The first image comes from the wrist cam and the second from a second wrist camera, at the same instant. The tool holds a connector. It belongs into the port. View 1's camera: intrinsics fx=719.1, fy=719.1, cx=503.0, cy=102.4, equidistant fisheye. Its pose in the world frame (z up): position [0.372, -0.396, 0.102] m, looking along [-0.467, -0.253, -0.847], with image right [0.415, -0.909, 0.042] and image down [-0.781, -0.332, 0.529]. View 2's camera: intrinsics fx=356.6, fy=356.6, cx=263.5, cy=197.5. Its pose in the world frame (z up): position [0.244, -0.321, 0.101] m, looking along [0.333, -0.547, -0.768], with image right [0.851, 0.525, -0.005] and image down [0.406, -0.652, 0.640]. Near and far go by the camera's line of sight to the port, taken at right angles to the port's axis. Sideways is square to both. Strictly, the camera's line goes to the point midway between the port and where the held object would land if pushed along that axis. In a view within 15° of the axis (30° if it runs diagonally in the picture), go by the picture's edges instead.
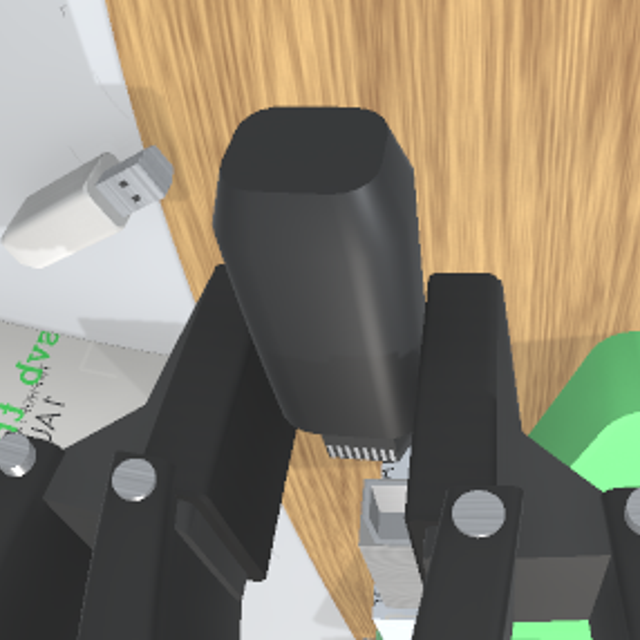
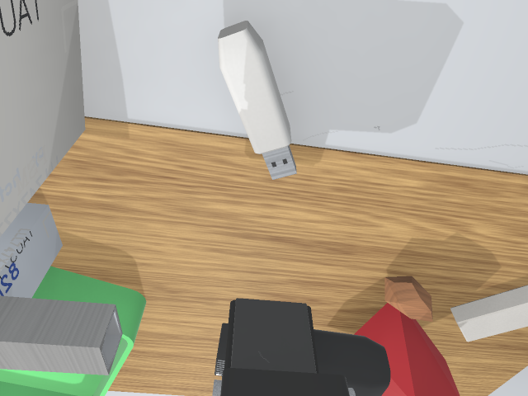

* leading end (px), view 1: [368, 428]
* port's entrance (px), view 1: [409, 512]
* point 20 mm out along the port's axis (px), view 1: [396, 458]
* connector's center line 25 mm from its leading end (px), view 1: [341, 321]
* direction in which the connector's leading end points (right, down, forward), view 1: [-0.02, 0.82, 0.58]
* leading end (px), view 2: [218, 350]
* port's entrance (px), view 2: [112, 339]
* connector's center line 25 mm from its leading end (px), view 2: [299, 361]
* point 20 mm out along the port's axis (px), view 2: [178, 344]
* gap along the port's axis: 32.4 mm
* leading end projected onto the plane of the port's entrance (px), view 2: [108, 343]
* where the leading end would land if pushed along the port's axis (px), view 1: [395, 523]
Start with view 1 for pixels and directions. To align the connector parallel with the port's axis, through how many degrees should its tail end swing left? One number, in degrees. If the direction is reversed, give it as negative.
0
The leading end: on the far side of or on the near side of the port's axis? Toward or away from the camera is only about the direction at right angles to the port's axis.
near side
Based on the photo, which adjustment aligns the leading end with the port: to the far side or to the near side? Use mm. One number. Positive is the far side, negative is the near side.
1.6
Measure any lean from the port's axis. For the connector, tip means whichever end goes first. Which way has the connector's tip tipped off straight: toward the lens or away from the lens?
Away from the lens, by 3°.
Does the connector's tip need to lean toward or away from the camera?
It needs to lean toward the camera.
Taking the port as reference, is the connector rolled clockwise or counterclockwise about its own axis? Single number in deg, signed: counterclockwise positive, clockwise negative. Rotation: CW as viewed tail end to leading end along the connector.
-2
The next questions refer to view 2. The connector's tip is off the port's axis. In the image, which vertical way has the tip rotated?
Up
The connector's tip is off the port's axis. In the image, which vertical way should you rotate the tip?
Down
